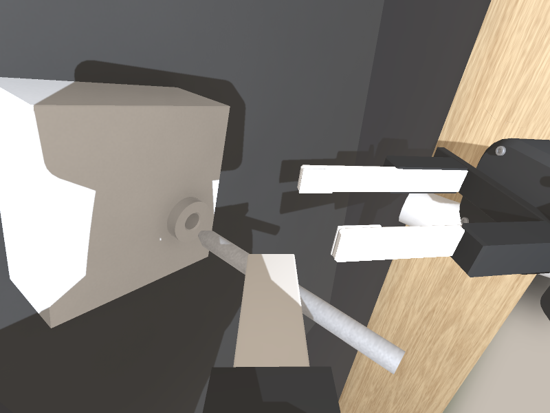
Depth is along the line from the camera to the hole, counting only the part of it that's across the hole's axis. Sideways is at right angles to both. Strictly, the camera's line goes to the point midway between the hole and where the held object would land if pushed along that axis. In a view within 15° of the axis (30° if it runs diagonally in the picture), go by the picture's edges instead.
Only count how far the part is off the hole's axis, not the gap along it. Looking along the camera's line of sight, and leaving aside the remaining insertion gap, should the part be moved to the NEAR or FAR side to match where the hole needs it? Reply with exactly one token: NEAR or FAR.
FAR
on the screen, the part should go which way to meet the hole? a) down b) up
b
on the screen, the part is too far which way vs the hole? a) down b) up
a
